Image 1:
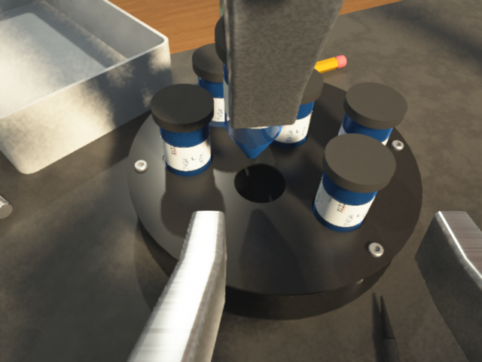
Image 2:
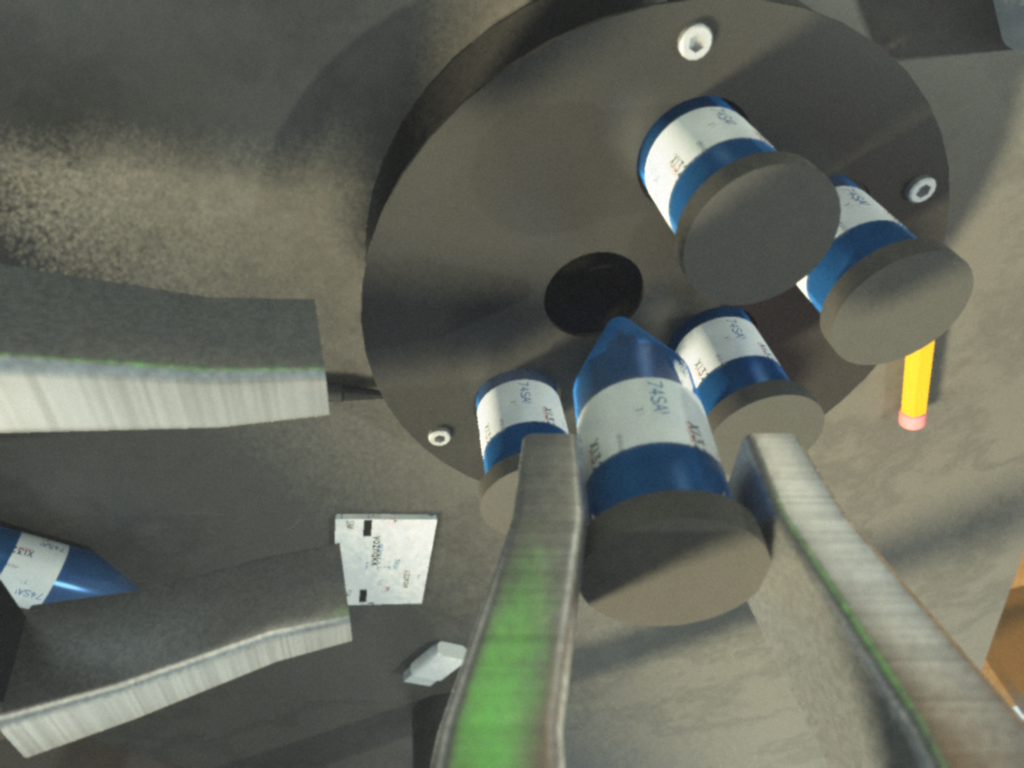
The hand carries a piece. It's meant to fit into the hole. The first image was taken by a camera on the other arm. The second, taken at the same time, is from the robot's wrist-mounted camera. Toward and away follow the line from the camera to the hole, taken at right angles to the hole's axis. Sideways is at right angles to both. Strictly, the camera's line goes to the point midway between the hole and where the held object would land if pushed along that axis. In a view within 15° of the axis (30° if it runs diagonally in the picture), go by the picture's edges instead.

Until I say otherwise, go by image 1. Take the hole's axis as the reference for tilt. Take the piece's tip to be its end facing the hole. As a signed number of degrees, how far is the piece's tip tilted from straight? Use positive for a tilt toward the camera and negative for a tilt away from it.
-8°
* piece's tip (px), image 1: (251, 153)
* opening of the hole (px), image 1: (259, 182)
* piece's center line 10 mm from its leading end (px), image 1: (252, 140)
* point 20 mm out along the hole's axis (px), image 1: (263, 156)
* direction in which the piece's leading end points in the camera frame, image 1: [-0.02, 0.53, 0.85]
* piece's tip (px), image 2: (619, 327)
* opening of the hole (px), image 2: (594, 296)
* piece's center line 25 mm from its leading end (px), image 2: (634, 396)
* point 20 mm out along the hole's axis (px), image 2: (612, 342)
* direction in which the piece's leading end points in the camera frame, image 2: [0.00, -0.65, 0.76]
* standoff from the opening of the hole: 21 mm
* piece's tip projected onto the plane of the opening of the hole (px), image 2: (598, 278)
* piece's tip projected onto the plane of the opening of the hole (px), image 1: (248, 181)
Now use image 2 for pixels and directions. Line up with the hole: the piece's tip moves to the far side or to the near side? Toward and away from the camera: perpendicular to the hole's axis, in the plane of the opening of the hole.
far side
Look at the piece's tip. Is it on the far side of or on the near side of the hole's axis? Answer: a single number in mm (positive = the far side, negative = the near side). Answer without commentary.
-5
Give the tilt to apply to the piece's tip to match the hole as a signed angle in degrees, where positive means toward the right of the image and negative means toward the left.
-6°
